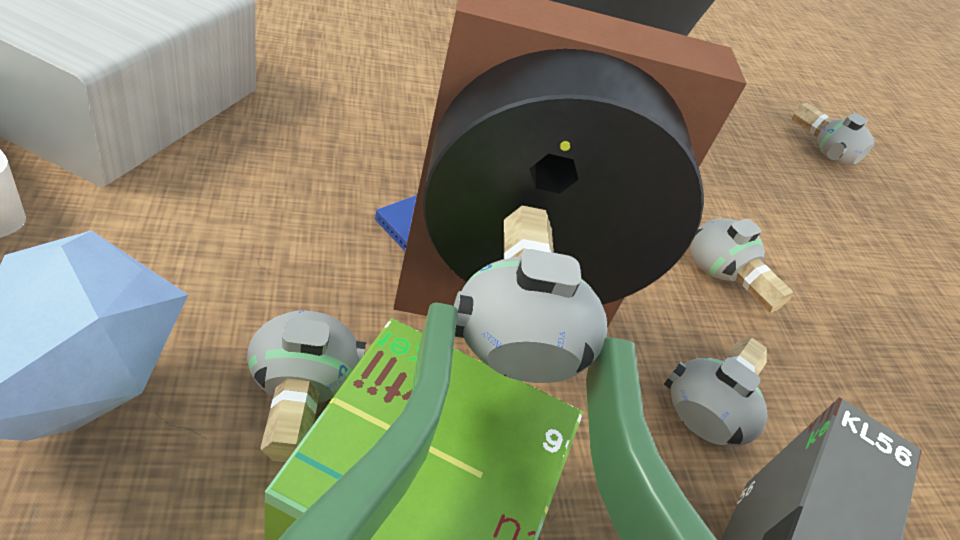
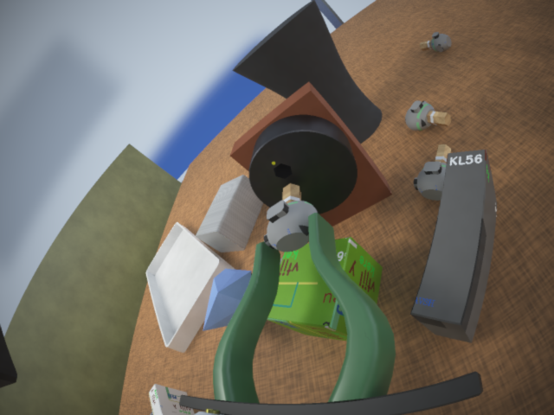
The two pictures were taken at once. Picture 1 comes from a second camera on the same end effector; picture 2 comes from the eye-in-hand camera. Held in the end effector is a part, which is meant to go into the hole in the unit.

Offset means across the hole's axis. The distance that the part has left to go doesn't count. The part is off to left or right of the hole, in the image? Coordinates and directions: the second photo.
Right
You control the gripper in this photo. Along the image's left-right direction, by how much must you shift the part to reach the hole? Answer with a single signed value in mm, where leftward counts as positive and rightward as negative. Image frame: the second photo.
+5.5 mm
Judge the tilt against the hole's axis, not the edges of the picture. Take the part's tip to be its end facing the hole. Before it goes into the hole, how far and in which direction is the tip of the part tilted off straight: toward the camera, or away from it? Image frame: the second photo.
2.2° away from the camera
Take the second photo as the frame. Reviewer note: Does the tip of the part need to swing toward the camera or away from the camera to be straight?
The tip needs to swing 2.2° toward the camera.
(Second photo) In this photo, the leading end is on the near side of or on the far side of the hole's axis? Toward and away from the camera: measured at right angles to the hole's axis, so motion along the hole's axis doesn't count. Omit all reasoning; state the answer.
Far side
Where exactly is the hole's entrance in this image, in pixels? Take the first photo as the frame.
(554, 174)
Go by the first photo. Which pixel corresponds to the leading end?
(527, 223)
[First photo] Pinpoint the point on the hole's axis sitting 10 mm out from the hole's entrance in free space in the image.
(555, 203)
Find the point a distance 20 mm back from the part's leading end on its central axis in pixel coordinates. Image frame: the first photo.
(530, 288)
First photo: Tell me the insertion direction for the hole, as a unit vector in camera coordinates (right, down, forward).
[0.06, -0.70, 0.71]
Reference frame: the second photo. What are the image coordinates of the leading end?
(291, 190)
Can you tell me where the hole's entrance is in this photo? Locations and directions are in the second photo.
(282, 171)
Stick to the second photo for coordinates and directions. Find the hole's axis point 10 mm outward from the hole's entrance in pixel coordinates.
(282, 182)
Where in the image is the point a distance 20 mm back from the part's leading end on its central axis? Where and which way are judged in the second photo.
(292, 214)
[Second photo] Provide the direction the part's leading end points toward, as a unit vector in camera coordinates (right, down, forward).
[0.04, -0.67, 0.74]
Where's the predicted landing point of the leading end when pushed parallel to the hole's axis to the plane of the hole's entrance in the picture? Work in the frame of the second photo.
(292, 185)
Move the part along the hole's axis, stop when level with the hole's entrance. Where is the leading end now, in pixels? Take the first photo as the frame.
(528, 209)
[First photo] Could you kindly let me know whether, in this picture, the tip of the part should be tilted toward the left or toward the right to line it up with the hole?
The tip should be tilted toward the right.
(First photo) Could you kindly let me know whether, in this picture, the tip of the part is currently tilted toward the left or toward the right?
The tip is tilted toward the left.
